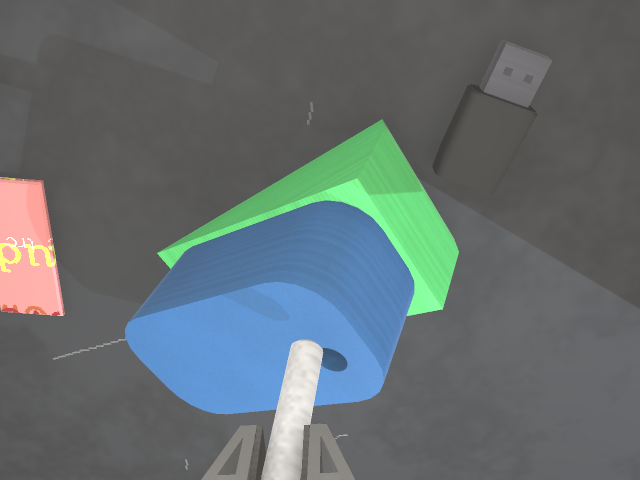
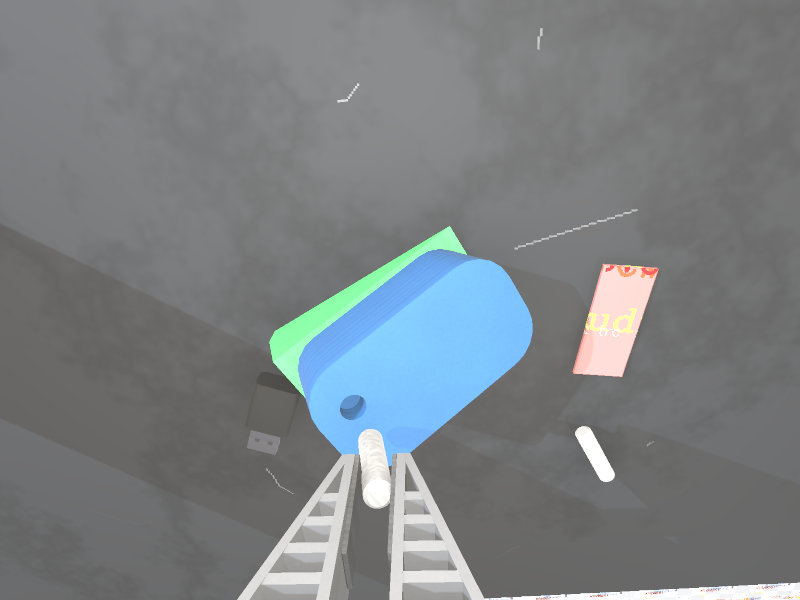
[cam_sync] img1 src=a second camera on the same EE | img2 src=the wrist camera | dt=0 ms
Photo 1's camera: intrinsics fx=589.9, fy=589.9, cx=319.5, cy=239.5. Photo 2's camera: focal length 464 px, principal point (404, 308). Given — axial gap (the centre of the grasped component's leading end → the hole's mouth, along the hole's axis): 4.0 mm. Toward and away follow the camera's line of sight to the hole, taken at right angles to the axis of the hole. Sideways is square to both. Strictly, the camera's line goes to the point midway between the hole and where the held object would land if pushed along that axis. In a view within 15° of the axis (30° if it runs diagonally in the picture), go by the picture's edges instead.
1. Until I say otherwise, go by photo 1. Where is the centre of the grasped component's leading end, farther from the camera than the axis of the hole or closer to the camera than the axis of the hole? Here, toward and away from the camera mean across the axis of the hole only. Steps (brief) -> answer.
Photo 1: leading end at (307, 345), hole at (331, 359)
Photo 2: leading end at (370, 439), hole at (353, 407)
Let g be the gap along the axis, d the offset away from photo 1's camera, and s the offset to the right in photo 1
s ≈ -5.6 mm
In photo 1 it looks -0.7 mm out along the axis: 0.82 g + 0.57 d + 0.02 s = -0.7
In photo 2 it looks 9.7 mm out along the axis: 0.47 g - 0.69 d - 0.55 s = 9.7
Solving: g = 4.0 mm, d = -6.8 mm
Answer: closer
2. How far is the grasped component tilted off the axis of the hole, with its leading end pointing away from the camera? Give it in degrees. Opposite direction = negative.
-3
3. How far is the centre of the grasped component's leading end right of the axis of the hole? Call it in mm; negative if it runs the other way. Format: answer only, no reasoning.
-5.6
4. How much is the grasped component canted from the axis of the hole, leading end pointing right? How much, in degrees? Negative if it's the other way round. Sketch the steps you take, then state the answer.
Leading end at (307, 345)
20 mm back along its center line: (288, 440)
If it were straight, that would be at (267, 429)
The difference has a component of 23.5 px right
At about 5.62 px/mm, that's 23.5 / 5.62 = 4.2 mm
Its tail end leans asin(4.2 / 20) = 12° that way, so its leading end points left
Answer: -12
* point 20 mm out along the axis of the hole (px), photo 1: (296, 440)
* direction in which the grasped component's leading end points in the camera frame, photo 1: [0.16, -0.72, 0.67]
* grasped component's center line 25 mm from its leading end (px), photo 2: (377, 486)
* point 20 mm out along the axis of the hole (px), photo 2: (371, 443)
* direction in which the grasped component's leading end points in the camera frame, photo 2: [-0.13, -0.14, 0.98]
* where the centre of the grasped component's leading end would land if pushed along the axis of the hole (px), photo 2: (366, 432)
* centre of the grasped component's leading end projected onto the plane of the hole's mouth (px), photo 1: (314, 331)
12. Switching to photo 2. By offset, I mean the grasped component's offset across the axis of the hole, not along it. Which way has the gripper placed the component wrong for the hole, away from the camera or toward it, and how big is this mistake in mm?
Away from the camera, 8.8 mm.
